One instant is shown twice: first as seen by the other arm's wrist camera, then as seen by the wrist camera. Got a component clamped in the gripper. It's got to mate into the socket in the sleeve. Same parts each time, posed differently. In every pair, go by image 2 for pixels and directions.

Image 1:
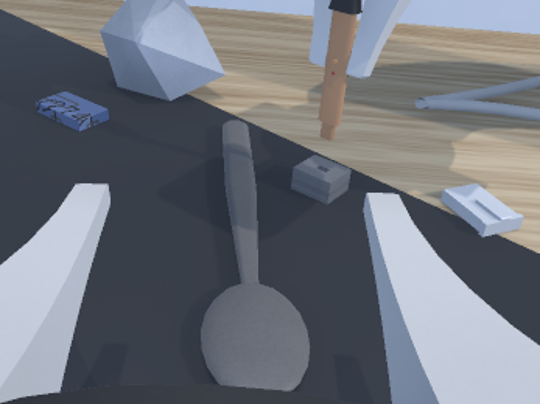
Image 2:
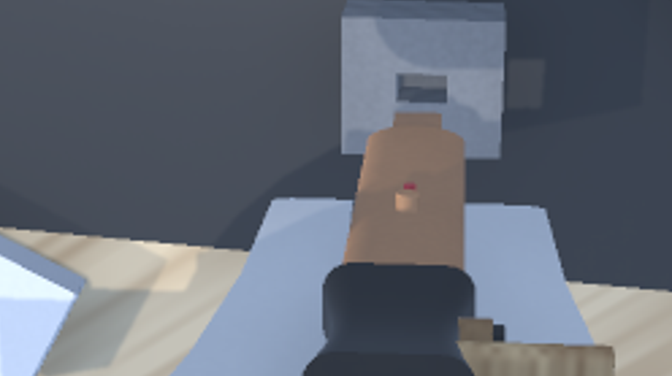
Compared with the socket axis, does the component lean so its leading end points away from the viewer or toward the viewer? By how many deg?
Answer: 0°

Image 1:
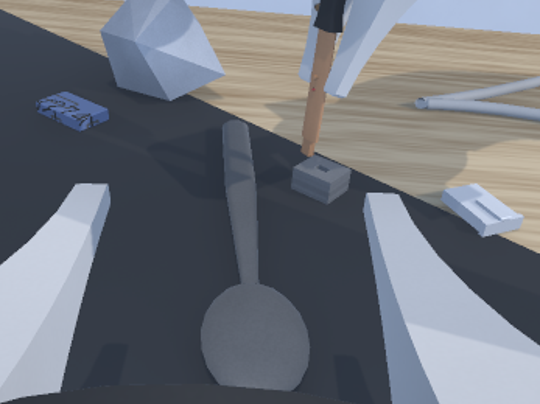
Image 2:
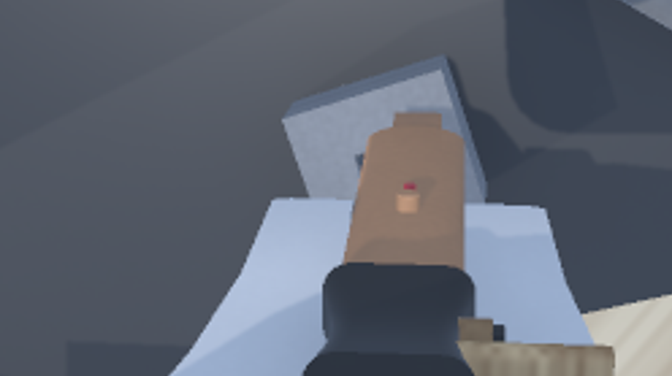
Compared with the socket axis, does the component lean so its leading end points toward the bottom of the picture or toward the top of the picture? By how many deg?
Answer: up, 4°
